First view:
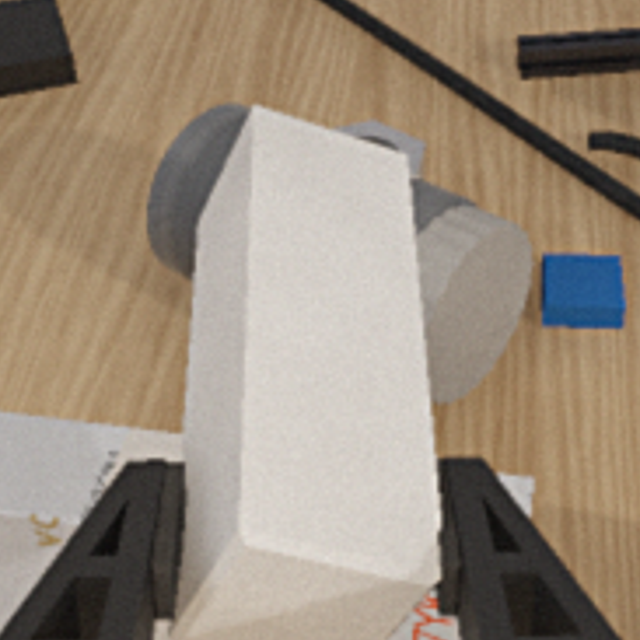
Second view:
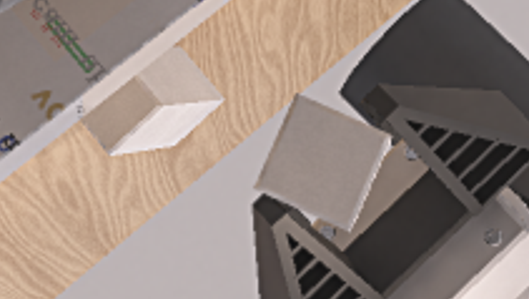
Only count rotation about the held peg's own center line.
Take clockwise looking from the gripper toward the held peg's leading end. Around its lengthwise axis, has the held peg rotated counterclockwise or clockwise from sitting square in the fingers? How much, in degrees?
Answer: clockwise, 23 degrees

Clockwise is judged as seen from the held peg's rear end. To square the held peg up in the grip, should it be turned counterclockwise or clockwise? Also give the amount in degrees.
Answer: counterclockwise, 23 degrees

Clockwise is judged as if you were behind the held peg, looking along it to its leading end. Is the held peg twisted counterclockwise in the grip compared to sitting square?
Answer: no

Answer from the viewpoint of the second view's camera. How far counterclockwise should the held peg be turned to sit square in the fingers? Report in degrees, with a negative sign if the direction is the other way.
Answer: -23
